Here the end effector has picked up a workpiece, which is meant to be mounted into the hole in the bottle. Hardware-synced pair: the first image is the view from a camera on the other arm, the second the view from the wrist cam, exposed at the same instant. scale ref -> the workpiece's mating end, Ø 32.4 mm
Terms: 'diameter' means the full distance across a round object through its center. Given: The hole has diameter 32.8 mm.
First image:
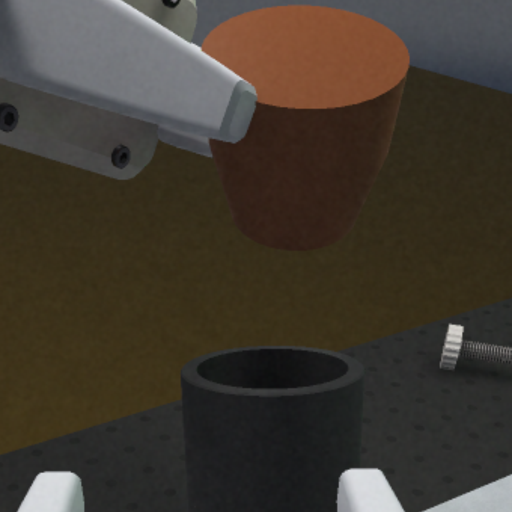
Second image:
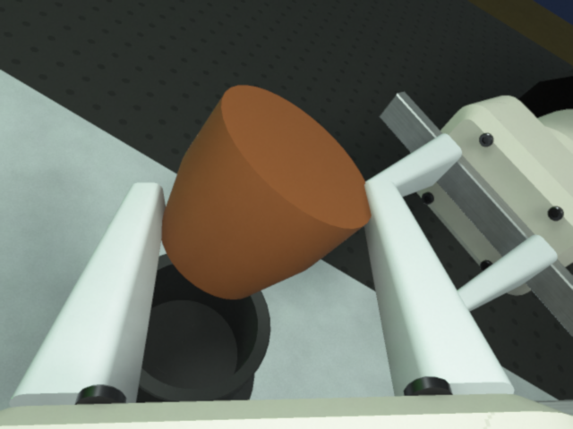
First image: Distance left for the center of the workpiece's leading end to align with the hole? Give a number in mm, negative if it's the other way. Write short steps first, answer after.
Leading end at x=293, y=211, hole at x=272, y=367
Gap along the axis ≈ 31.6 mm
Pushed straight in, it lands at x=292, y=370
Its miss has a component of 20.4 px right
Scale that way ≈ 4.67 px/mm
Offset = 20.4 / 4.67 = 4.4 mm
Answer: 4.4

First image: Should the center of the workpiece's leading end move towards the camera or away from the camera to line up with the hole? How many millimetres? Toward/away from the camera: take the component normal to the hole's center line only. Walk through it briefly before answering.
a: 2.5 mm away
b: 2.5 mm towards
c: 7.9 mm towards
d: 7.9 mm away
The first image: leading end at x=293, y=211, hole at x=272, y=367
The second image: leading end at x=213, y=248, hole at x=193, y=321
Let g be the gap along the axis, d the offset away from the first image's camera, and s the offset to the right in the first image
s ≈ 4.4 mm
In the first image it looks 29.8 mm out along the axis: 0.97 g + 0.26 d = 29.8
In the second image it looks 15.0 mm out along the axis: 0.33 g - 0.67 d + 0.67 s = 15.0
Solving: g = 31.4 mm, d = -2.5 mm
Answer: a

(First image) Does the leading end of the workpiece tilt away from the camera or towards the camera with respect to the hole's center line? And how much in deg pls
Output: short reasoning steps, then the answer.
If it were straight, the workpiece would be seen about 86° from end-on
It's seen about 56° from end-on
Its tail end leans 86 - 56 = 30° towards the camera, so its leading end points away from the camera
Answer: away, 30°

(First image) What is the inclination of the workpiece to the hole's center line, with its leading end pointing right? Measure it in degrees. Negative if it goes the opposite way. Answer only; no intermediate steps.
-3
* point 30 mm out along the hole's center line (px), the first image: x=271, y=218
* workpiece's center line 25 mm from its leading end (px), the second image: x=287, y=168
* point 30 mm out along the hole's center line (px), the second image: x=210, y=274
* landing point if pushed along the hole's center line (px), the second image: x=195, y=302

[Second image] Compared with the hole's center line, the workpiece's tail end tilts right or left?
right
